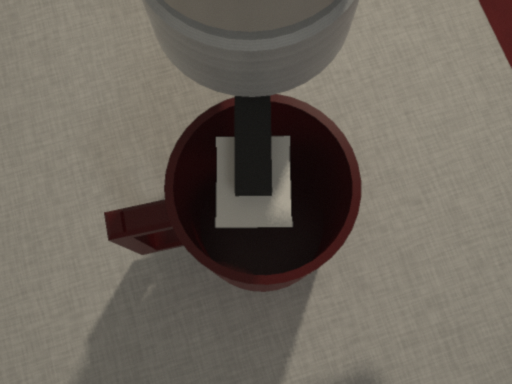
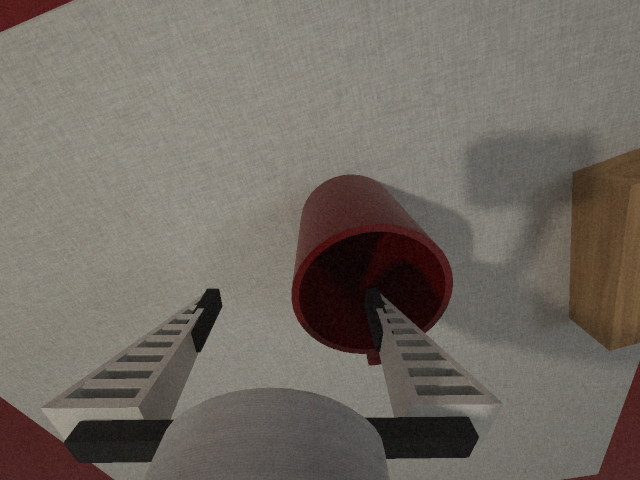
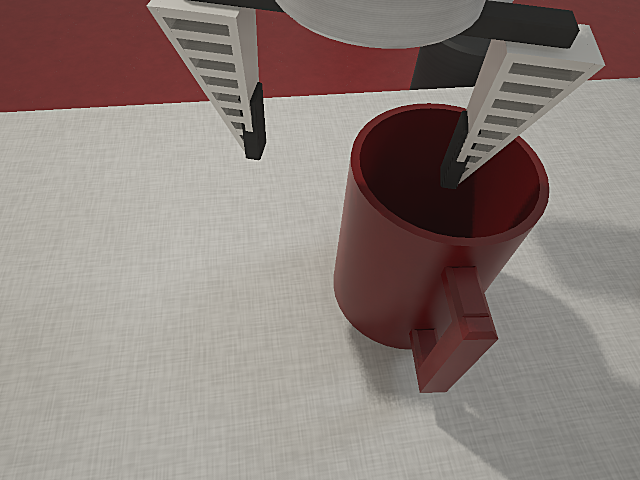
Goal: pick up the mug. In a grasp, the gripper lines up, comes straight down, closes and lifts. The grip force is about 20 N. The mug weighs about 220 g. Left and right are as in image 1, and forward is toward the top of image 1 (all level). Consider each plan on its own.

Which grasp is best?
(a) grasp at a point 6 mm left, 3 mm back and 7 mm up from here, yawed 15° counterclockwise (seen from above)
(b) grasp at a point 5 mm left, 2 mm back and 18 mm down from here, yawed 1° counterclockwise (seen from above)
(b)

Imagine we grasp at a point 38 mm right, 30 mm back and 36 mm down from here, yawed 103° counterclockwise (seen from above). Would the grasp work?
Yes

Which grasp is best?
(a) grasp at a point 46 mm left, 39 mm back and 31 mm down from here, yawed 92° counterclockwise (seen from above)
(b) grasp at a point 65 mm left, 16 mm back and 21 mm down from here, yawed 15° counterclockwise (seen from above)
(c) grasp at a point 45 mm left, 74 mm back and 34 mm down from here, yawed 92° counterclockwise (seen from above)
(a)
